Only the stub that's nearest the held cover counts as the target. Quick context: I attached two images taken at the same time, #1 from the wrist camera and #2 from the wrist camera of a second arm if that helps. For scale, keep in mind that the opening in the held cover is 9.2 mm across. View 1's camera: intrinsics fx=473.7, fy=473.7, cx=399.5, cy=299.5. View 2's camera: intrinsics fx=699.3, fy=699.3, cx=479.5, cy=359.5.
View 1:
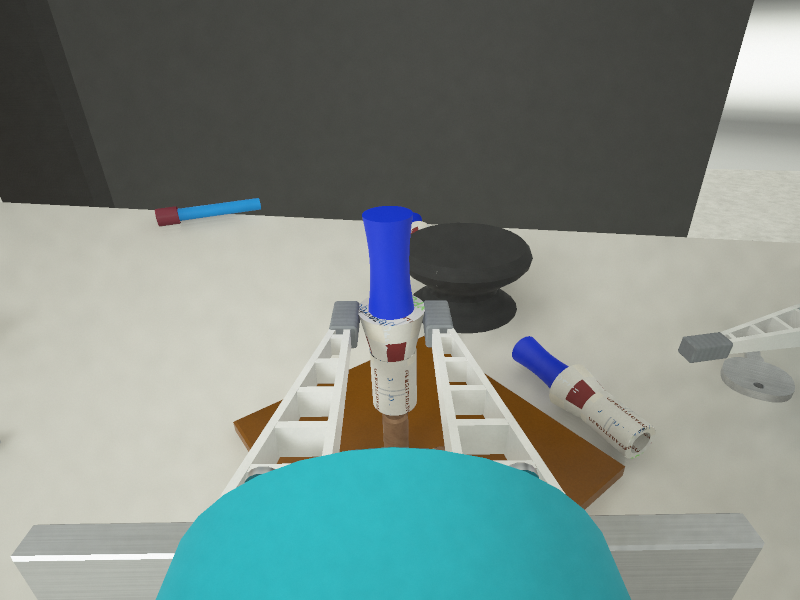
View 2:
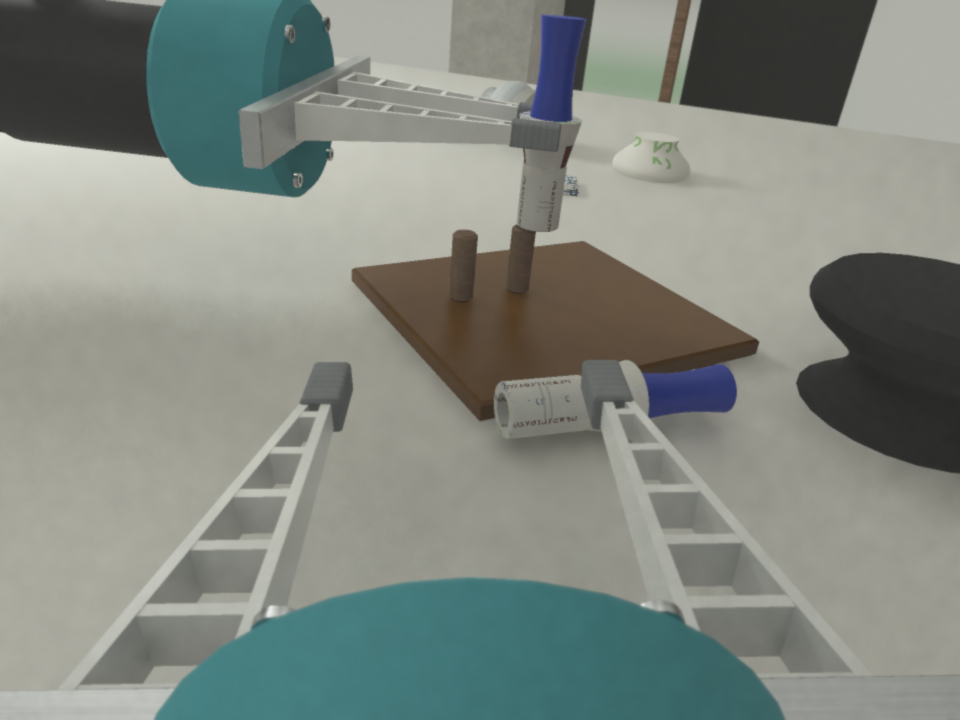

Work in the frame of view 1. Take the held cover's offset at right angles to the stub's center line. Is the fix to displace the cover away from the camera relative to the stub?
No

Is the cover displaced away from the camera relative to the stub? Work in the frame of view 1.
Yes

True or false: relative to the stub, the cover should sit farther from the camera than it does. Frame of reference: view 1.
False
